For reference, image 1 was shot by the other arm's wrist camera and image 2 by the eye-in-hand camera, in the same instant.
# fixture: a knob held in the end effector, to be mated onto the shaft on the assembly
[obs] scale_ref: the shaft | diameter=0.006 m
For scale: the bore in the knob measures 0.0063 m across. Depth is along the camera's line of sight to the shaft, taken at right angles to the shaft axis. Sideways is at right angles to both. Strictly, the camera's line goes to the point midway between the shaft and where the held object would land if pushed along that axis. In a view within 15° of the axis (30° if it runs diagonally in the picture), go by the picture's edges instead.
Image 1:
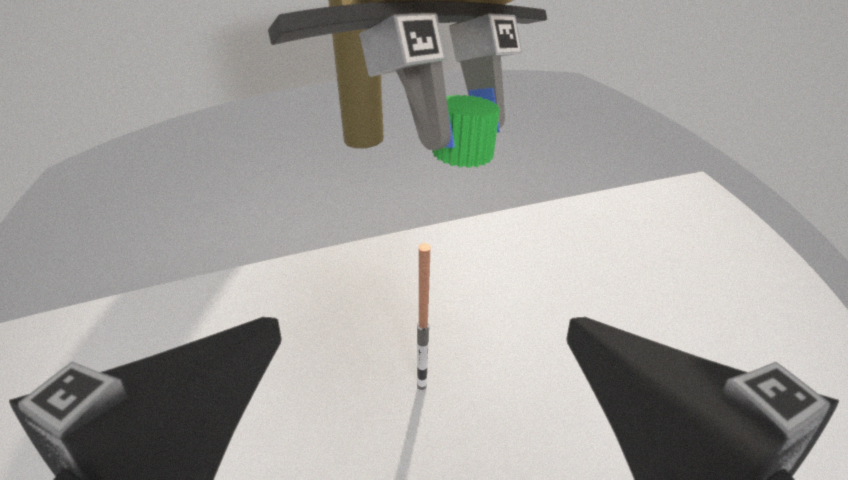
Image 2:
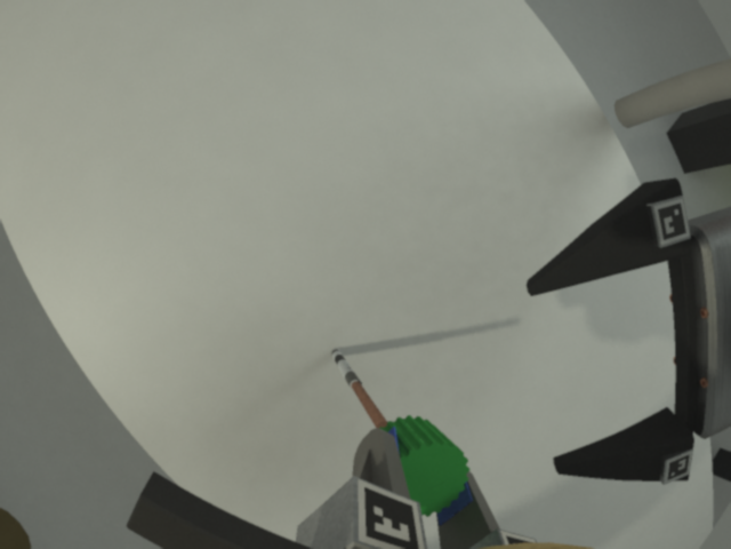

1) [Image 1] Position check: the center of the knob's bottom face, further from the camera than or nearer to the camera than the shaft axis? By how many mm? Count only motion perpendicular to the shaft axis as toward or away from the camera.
3 mm further
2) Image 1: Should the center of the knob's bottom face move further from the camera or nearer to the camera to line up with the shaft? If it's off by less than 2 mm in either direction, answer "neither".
nearer
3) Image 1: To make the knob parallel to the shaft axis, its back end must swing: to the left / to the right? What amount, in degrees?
0°
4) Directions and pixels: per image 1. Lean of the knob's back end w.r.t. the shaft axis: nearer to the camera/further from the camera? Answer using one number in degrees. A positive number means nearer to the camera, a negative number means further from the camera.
1
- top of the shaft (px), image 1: (424, 247)
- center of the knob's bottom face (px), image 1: (462, 152)
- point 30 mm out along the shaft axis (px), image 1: (425, 195)
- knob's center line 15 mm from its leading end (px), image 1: (465, 118)
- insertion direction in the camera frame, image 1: [-0.01, 0.75, 0.66]
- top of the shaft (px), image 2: (383, 427)
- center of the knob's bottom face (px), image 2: (404, 450)
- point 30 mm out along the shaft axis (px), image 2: (403, 456)
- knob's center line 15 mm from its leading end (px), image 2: (421, 472)
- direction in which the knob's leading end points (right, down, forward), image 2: [-0.22, 0.00, 0.97]
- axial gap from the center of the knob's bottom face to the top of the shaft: 50 mm
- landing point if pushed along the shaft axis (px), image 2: (370, 400)
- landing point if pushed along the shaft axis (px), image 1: (454, 244)
